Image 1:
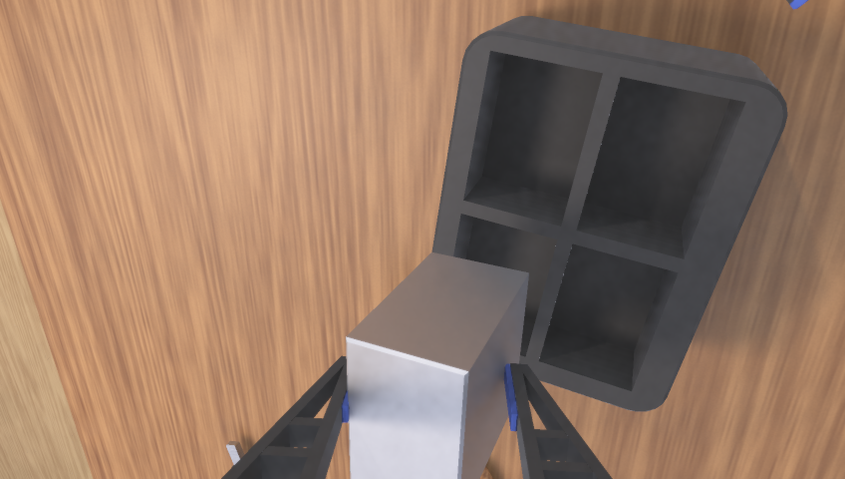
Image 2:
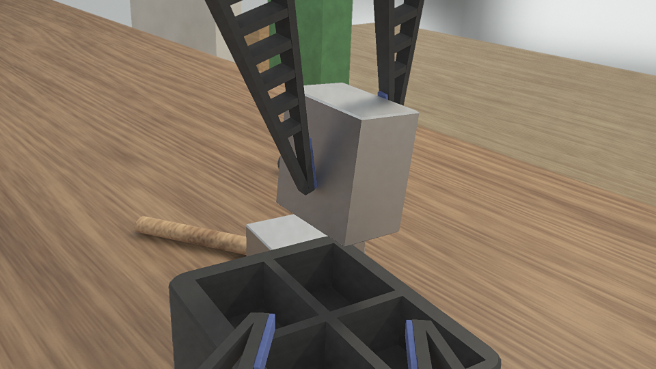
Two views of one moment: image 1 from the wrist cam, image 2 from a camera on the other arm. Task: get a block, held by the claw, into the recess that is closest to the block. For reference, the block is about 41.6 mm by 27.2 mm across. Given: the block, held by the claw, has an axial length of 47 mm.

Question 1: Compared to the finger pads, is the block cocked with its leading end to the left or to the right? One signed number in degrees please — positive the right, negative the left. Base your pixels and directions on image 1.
20
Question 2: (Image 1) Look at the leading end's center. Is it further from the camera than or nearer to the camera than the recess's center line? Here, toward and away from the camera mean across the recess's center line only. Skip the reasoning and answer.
Nearer
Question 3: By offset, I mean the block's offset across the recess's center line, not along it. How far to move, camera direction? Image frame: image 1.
1.5 mm away from the camera.
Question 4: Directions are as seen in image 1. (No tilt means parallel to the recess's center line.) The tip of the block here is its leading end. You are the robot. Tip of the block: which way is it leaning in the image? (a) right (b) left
a
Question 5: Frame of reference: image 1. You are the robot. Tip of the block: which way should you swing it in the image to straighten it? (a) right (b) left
b
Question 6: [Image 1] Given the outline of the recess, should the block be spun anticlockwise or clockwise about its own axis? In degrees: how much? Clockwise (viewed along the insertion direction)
Clockwise, 7°
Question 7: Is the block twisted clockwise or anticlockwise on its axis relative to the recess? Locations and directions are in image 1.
Anticlockwise
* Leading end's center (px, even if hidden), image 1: [474, 327]
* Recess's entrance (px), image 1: [494, 287]
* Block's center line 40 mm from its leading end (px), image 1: [416, 415]
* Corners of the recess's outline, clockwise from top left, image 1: [461, 213], [557, 239], [525, 357], [440, 329]
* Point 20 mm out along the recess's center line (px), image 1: [478, 321]
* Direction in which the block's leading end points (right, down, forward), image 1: [0.40, -0.37, 0.84]
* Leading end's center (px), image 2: [335, 217]
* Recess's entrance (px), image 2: [332, 274]
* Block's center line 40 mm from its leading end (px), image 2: [348, 117]
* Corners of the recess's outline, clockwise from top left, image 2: [273, 259], [333, 242], [395, 290], [329, 311]
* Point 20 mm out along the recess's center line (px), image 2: [333, 229]
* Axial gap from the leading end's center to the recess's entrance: 25.7 mm
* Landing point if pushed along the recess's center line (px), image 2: [333, 275]
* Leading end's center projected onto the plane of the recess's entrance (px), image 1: [496, 284]
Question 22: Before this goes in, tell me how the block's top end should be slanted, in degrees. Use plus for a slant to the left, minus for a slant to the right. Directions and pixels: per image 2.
+5°
